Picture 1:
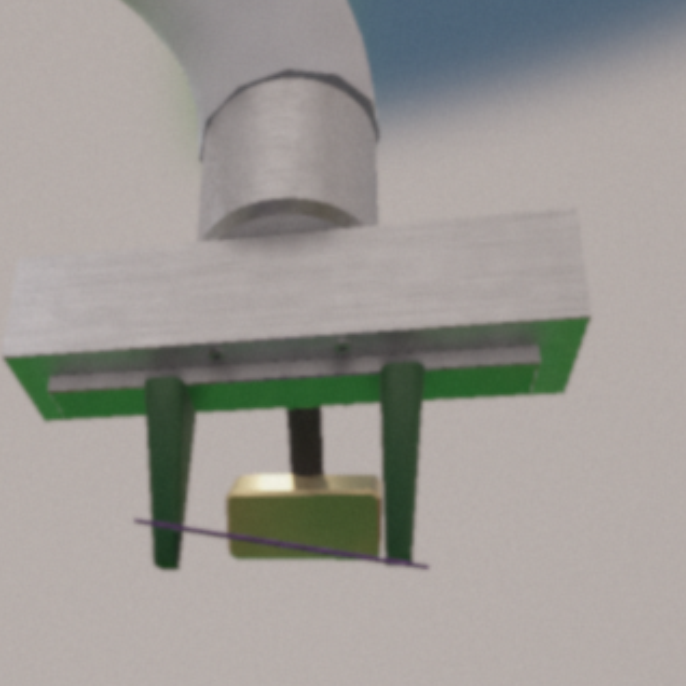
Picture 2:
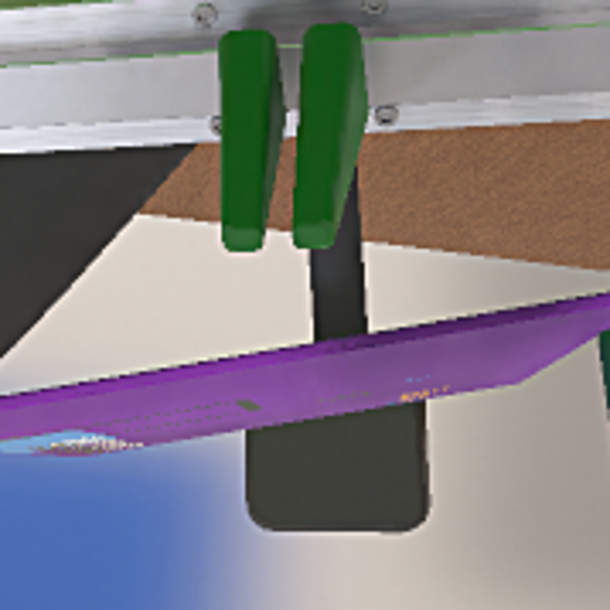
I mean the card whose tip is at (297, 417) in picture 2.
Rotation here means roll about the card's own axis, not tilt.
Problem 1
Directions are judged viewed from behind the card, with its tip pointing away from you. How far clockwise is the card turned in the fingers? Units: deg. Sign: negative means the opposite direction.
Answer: -10
